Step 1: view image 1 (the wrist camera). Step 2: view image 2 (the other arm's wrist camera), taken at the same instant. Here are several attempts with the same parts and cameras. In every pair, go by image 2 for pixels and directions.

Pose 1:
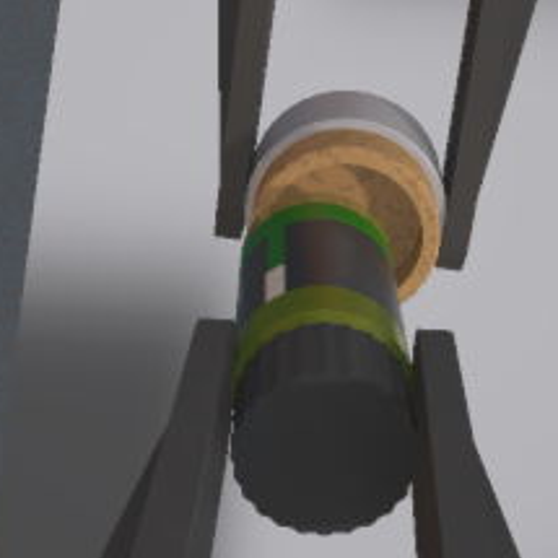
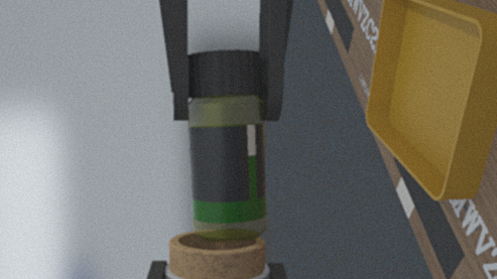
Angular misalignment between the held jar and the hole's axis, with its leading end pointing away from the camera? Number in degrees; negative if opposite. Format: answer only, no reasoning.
+0.2
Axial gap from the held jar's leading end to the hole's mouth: 0.6 mm

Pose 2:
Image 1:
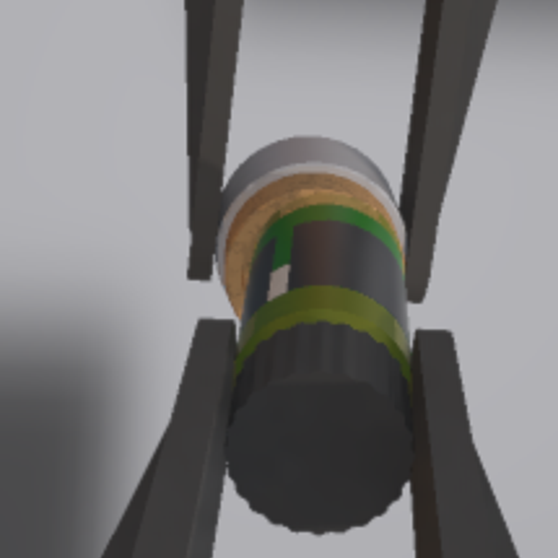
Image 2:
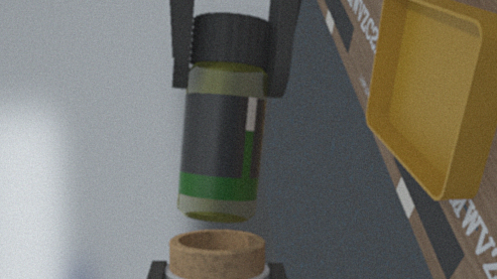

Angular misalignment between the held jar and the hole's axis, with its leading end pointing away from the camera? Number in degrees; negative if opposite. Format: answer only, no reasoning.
-2.2
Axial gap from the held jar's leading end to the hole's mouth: 8.4 mm

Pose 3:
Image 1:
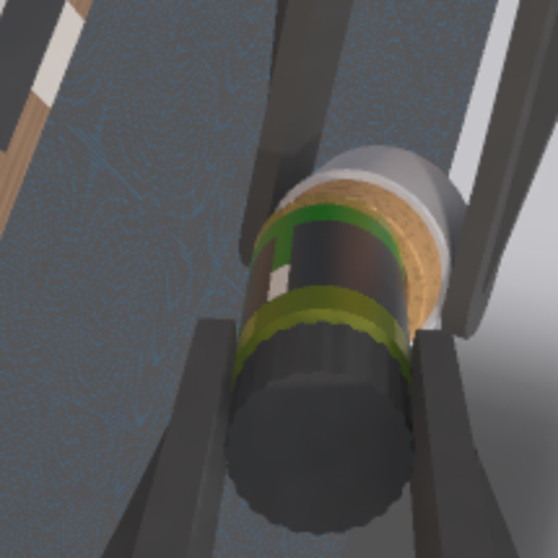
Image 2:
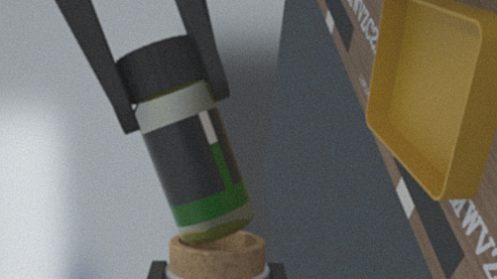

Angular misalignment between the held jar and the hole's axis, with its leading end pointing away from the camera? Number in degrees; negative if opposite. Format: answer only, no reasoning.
+0.4
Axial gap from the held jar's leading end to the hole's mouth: 4.0 mm

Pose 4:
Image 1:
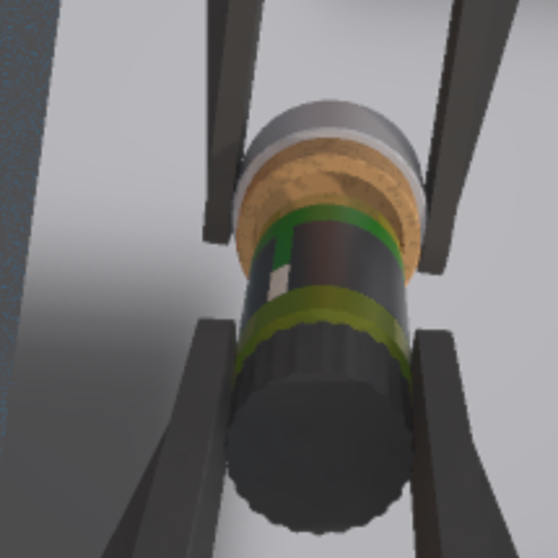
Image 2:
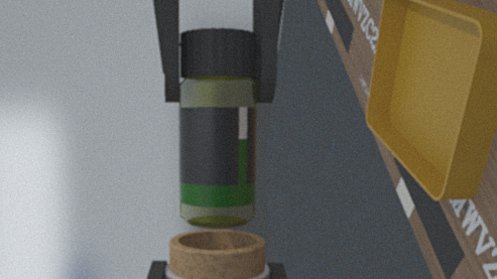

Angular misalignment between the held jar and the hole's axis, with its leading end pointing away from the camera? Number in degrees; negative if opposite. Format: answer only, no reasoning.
0.0
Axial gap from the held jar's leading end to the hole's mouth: 5.7 mm

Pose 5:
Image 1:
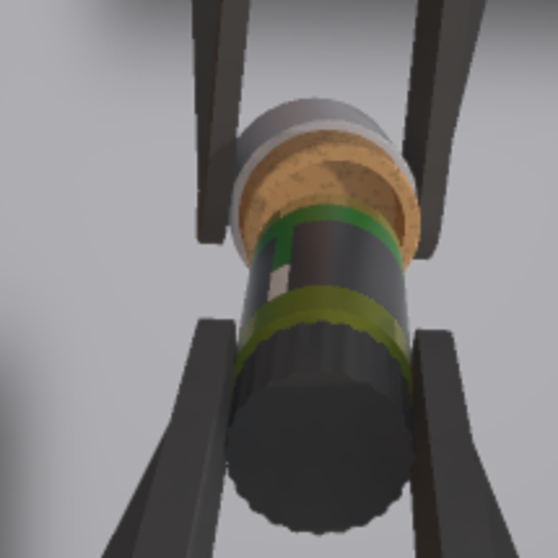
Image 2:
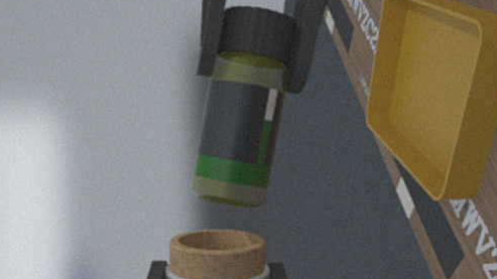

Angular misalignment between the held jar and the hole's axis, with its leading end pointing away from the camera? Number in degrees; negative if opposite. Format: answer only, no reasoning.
-3.9
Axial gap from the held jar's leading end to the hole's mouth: 11.8 mm

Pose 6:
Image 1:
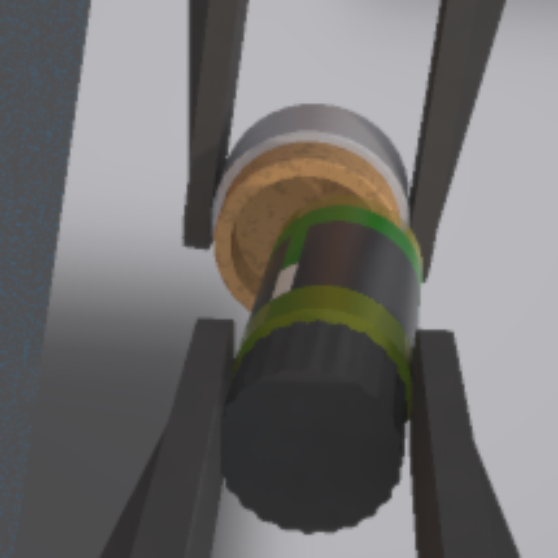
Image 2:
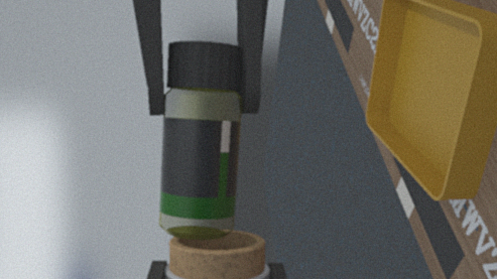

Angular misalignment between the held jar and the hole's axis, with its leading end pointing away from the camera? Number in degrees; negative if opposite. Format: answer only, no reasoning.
-0.1
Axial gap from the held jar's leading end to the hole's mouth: 2.4 mm
